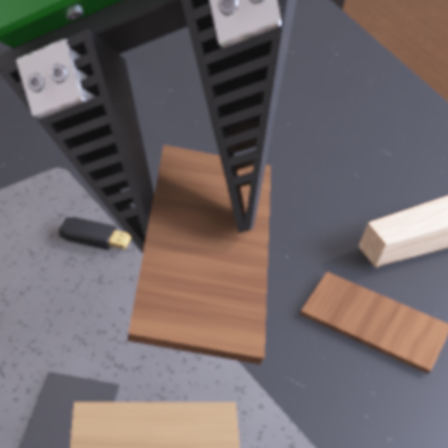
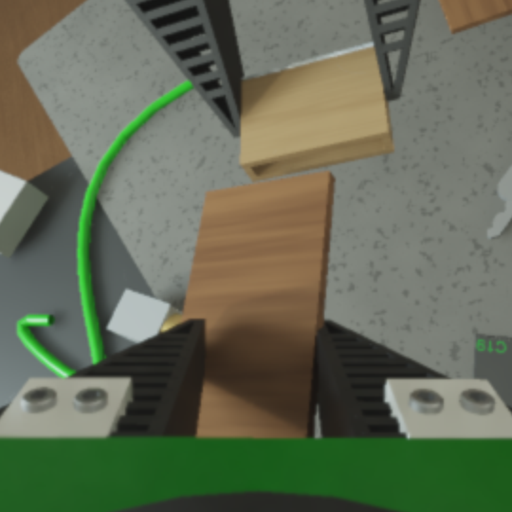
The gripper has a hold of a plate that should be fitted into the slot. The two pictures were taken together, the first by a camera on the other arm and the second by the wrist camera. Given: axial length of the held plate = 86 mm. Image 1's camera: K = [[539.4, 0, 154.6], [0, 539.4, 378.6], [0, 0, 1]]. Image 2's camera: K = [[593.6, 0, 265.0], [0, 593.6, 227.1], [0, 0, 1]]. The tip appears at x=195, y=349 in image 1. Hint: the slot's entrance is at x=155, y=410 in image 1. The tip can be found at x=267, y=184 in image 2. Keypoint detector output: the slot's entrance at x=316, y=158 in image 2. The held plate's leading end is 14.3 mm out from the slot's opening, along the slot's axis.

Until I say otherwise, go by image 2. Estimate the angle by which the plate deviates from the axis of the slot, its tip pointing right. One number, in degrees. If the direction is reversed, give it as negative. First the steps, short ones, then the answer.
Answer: Tip at x=267, y=184
50 mm back along its center line: x=244, y=352
If it were straight, that would be at x=268, y=351
The difference has a component of 24.6 px left
At about 3.95 px/mm, that's 24.6 / 3.95 = 6.2 mm
Its rear end leans asin(6.2 / 50) = 7° that way, so its tip points right
Final answer: 7
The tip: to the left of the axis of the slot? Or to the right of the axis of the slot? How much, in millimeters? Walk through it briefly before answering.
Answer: Tip at x=267, y=184, slot at x=316, y=158
Gap along the axis ≈ 14.3 mm
Pushed straight in, it lands at x=267, y=145
Its miss has a component of 48.1 px left
Scale that way ≈ 3.24 px/mm
Offset = 48.1 / 3.24 = 14.8 mm
Final answer: left, 14.8 mm
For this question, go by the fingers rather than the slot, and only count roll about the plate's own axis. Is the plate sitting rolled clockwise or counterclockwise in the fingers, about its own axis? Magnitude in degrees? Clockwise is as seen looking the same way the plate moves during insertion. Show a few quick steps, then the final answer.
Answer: Across its tip, its midline runs from x=210, y=194 to x=332, y=173
Square in the fingers, that would run from x=199, y=177 to x=337, y=192
So it's rolled about 29° counterclockwise
Final answer: counterclockwise, 29 degrees
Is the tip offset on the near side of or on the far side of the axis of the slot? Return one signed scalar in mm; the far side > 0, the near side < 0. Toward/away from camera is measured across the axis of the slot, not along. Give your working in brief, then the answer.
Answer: Image 2: tip at x=267, y=184, slot at x=316, y=158
Image 1: tip at x=195, y=349, slot at x=155, y=410
Let g be the gap along the axis, d the offset away from image 2's camera, and s the offset to the right in image 2
s ≈ -14.8 mm
In image 2 it looks 6.8 mm out along the axis: 0.81 g + 0.58 d + 0.03 s = 6.8
In image 1 it looks 18.0 mm out along the axis: 0.89 g - 0.43 d - 0.14 s = 18.0
Solving: g = 14.3 mm, d = -7.5 mm
Final answer: -7.5
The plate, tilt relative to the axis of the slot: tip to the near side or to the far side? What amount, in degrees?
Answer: near side, 2 degrees
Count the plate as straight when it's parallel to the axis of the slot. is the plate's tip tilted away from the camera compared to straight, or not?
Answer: no
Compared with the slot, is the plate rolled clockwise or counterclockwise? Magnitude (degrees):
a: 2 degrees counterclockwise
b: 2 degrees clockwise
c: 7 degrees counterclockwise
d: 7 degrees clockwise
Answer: c
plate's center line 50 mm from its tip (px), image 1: x=208, y=228
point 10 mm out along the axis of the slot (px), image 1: x=155, y=382
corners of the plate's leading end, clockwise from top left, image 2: x=206, y=191, x=329, y=169, x=335, y=177, x=213, y=198
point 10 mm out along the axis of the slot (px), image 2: x=317, y=185
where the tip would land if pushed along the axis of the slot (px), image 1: x=197, y=392
